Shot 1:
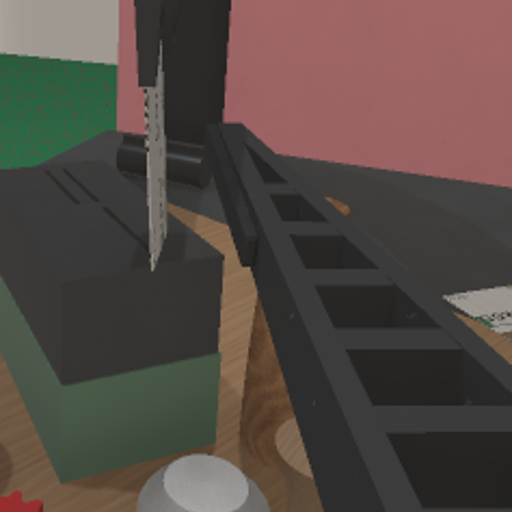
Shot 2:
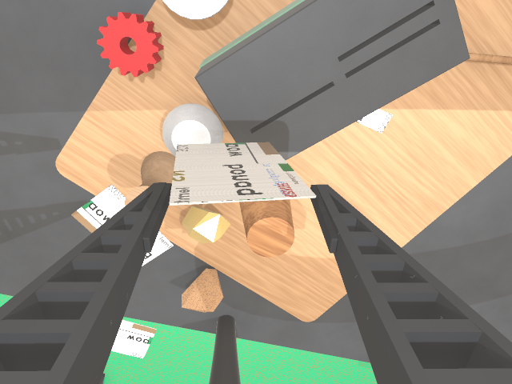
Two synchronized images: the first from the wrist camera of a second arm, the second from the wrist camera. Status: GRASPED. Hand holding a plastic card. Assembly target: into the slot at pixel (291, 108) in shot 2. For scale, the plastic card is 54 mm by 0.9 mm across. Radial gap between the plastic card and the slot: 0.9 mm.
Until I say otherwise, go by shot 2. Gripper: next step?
Swing the plastic card's rear end 7° to the left and 3° away from the viewer, pivoting on its leading end. Twist it 32° anticlockwise, as seen from its rear end. Move the plastic card 43.2 mm to the right and 8.9 mm toward the viewer. Then push it straight in.
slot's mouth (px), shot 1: [126, 228]
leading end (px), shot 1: [160, 249]
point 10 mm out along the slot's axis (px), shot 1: [126, 207]
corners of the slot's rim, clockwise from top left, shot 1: [100, 207], [106, 206], [155, 252], [149, 253]
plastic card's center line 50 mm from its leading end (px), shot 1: [155, 121]
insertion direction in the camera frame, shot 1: [-0.01, 0.96, 0.28]
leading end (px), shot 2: [224, 143]
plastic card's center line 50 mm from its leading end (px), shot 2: [233, 170]
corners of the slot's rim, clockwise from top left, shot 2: [249, 129], [332, 81], [334, 85], [251, 133]
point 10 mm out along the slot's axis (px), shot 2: [293, 112]
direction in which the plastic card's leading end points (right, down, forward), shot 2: [-0.16, -0.37, 0.91]
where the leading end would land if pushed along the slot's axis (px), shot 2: [224, 139]
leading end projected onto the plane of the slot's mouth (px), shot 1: [159, 270]
